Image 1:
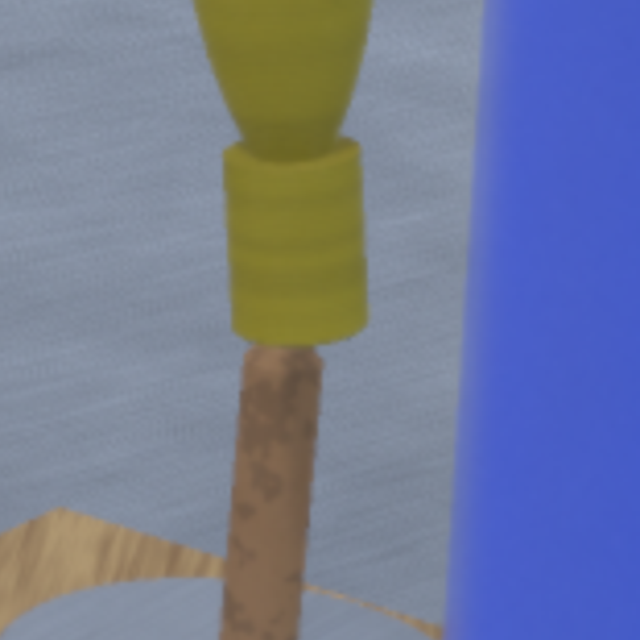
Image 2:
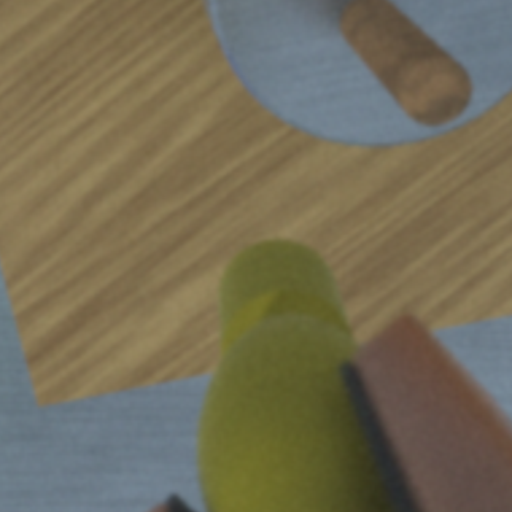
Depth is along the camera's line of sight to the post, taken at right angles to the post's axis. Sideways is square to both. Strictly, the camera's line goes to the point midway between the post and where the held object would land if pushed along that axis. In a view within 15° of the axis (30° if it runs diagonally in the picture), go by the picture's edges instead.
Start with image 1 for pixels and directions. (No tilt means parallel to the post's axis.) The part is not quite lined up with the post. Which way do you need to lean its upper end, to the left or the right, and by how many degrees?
To the right, 8°
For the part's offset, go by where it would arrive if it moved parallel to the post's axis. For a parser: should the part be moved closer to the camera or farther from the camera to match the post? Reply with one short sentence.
It should be moved farther from the camera.
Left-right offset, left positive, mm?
-1.3 mm
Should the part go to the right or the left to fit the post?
It should go to the left.
